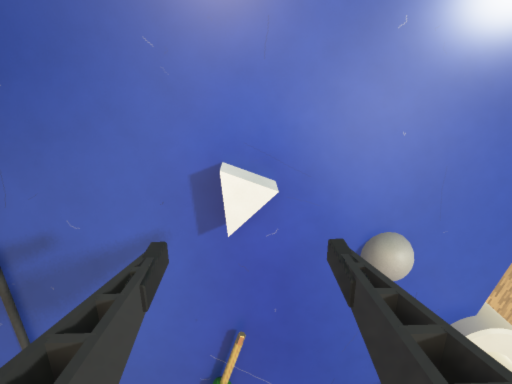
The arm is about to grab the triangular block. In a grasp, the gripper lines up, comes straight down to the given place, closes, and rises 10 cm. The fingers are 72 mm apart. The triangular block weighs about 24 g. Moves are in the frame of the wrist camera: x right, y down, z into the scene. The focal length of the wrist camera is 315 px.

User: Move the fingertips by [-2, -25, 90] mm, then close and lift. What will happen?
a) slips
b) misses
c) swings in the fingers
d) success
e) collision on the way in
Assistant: d

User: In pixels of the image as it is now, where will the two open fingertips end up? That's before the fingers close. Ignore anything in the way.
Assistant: [199, 195] and [297, 194]

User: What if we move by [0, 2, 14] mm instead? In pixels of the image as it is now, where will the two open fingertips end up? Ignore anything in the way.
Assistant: [175, 251] and [320, 248]

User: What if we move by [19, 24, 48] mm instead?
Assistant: [222, 277] and [341, 275]

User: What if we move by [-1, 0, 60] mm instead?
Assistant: [192, 234] and [303, 232]

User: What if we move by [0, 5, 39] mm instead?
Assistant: [186, 247] and [311, 245]

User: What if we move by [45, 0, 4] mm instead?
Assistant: [268, 250] and [421, 248]

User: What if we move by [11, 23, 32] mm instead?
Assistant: [204, 283] and [333, 281]

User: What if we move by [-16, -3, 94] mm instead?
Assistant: [181, 224] and [277, 223]

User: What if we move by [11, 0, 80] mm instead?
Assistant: [216, 230] and [317, 228]
